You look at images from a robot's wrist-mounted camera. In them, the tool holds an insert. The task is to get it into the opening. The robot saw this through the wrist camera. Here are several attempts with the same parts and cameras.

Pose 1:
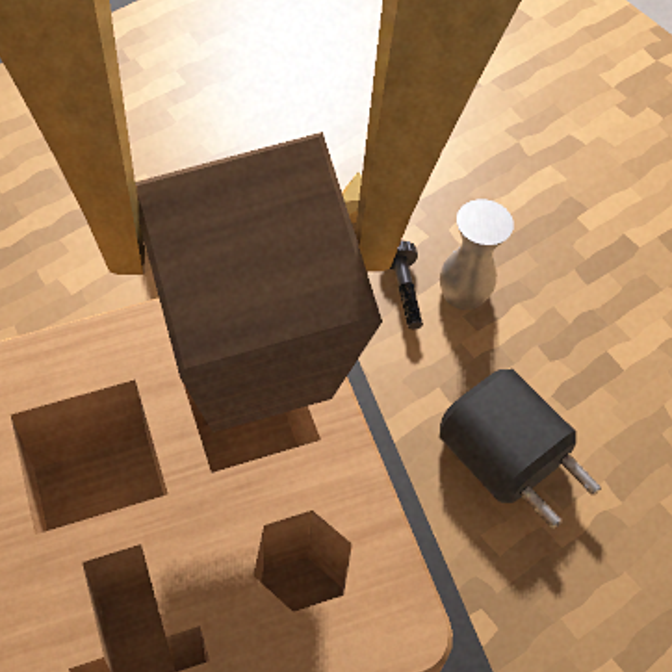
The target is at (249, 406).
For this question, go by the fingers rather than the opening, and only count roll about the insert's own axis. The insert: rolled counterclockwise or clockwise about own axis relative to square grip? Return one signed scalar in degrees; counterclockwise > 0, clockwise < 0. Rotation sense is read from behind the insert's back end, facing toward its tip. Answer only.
14.9
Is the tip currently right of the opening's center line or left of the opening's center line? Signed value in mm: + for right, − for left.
2.2
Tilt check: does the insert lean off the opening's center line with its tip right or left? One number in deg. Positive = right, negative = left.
0.3
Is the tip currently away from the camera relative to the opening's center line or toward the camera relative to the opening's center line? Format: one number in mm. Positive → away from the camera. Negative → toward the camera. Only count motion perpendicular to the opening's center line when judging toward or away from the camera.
-2.8
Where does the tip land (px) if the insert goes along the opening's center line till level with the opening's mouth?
(256, 414)

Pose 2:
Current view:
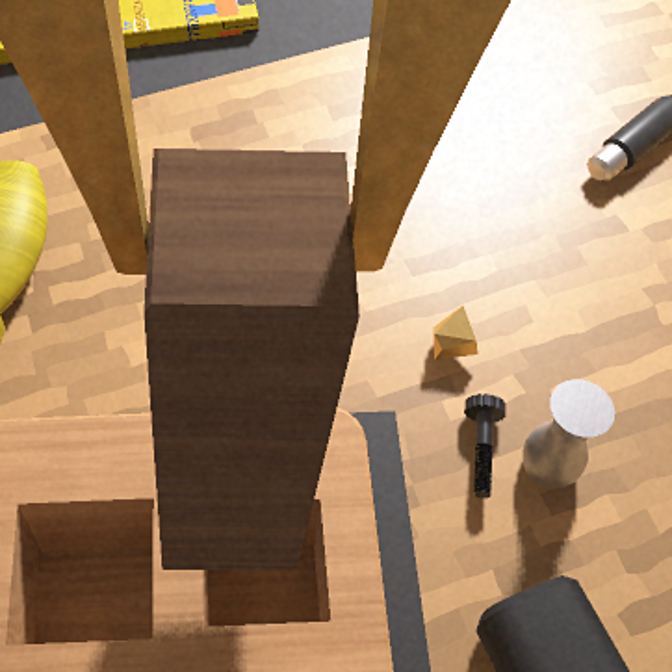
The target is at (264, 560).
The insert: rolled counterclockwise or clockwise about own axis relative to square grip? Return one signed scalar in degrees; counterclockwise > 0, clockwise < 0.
0.0
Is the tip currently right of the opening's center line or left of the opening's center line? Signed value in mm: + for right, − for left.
-9.2
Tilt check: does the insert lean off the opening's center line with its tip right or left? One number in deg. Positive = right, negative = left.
-2.9
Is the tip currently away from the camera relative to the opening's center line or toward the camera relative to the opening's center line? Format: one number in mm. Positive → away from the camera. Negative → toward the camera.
5.1
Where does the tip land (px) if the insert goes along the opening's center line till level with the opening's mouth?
(231, 544)

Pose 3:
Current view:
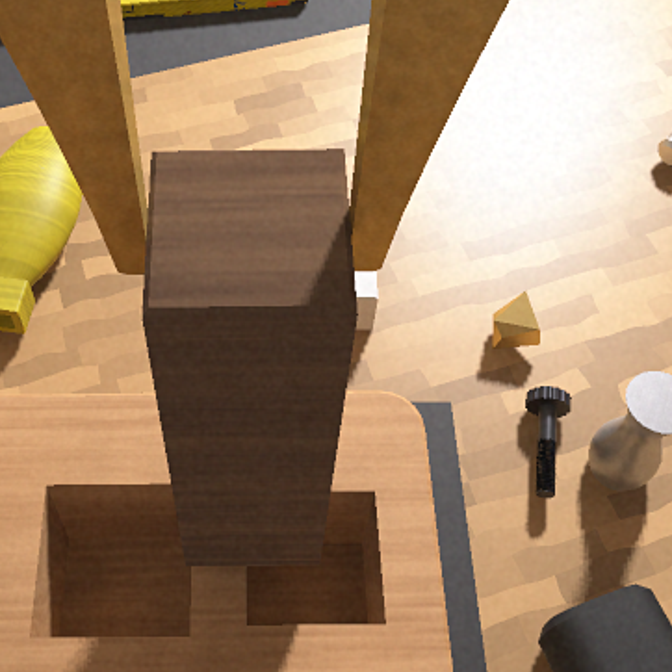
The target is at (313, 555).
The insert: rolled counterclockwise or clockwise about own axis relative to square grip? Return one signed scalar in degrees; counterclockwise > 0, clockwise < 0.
0.0
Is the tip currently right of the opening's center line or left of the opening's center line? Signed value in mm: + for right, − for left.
-16.8
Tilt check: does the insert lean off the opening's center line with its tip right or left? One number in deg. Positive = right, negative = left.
0.0
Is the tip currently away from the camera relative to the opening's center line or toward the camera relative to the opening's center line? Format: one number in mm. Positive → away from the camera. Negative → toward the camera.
11.8
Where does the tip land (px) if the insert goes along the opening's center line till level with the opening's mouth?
(251, 507)

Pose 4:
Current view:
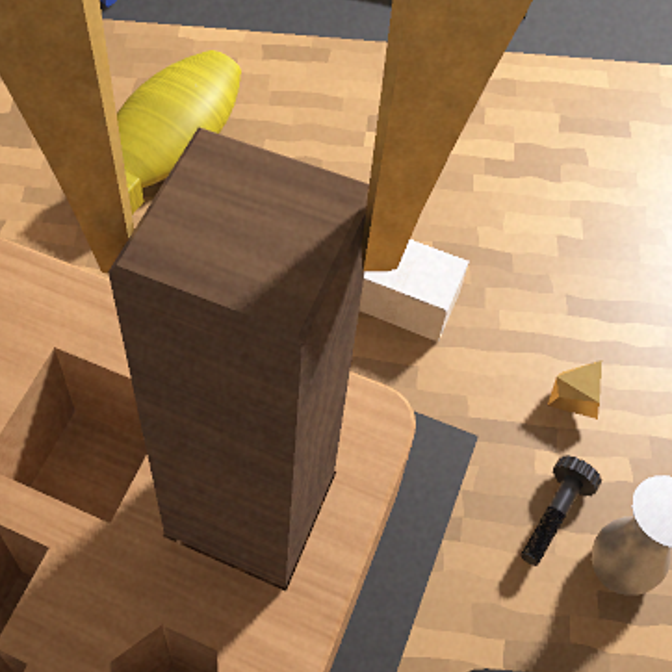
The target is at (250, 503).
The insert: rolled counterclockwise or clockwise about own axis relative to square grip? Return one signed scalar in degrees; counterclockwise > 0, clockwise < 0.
-24.6
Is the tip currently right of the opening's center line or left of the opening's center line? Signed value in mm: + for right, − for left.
0.0
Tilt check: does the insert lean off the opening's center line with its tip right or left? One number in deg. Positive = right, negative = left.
0.1
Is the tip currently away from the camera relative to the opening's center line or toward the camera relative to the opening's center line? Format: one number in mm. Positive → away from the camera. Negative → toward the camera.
0.0
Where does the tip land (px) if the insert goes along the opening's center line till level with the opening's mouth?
(251, 503)

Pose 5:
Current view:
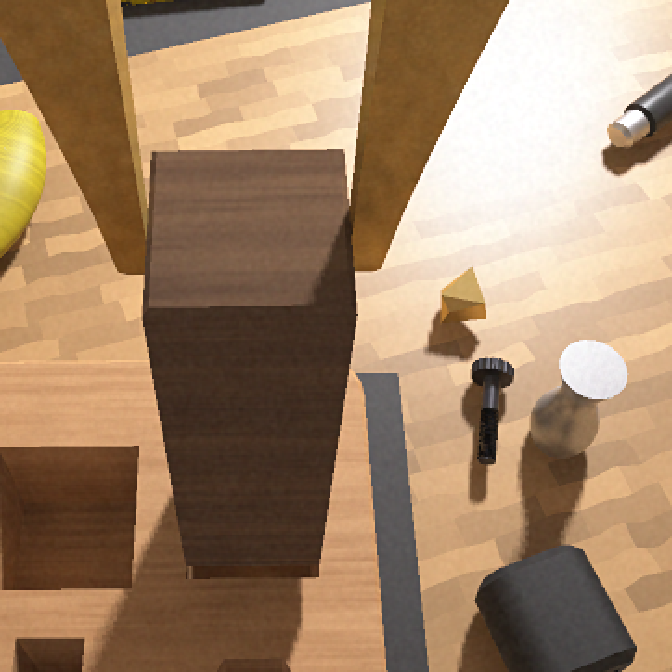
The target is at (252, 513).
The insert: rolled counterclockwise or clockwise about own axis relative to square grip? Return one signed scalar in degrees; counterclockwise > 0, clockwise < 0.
0.0
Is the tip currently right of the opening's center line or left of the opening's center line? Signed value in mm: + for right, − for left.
0.0
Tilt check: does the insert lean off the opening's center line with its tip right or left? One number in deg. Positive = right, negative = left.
0.0
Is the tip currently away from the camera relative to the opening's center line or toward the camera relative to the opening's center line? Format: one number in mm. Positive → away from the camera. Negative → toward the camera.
0.0
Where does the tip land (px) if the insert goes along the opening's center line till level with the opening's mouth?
(252, 513)

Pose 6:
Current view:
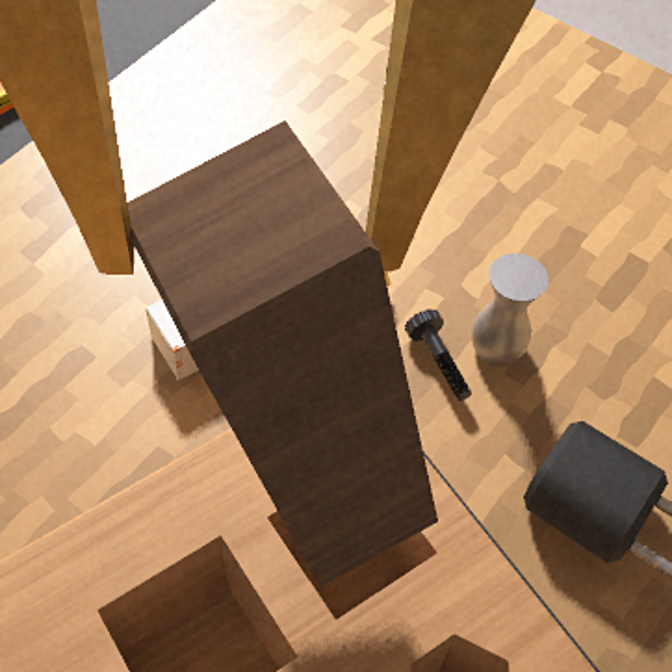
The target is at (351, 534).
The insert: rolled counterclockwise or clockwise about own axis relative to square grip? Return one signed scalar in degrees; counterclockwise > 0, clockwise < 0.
24.9
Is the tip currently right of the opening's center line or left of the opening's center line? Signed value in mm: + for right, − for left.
-1.9
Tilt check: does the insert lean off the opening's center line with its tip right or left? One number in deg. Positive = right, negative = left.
10.6
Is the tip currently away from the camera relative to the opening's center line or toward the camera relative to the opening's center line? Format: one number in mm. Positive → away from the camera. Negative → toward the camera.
-2.7
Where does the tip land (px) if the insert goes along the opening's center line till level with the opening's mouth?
(343, 542)

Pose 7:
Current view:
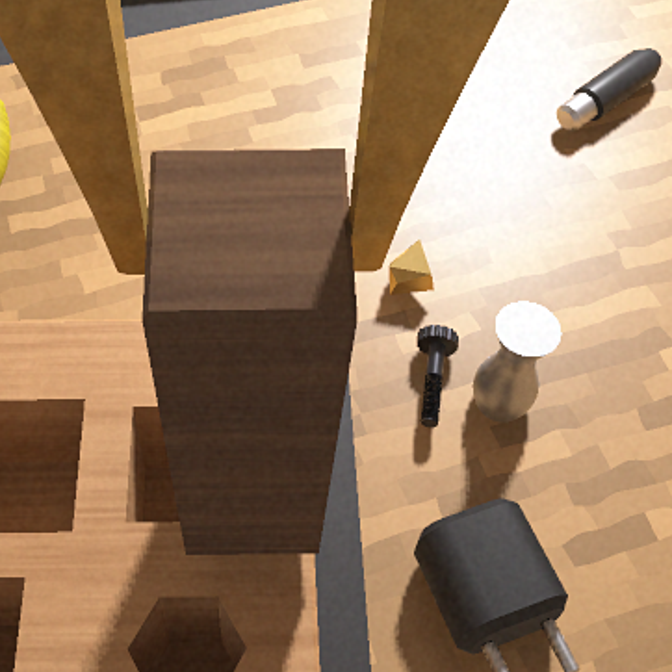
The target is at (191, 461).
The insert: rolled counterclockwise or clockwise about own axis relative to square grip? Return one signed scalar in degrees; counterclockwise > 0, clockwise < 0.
0.0
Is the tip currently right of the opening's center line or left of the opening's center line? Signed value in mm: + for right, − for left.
15.7
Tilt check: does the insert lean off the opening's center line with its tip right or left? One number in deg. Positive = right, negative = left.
0.2
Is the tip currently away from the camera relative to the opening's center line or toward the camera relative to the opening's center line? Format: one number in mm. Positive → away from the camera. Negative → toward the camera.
-13.5
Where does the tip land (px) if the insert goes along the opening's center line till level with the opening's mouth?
(251, 503)
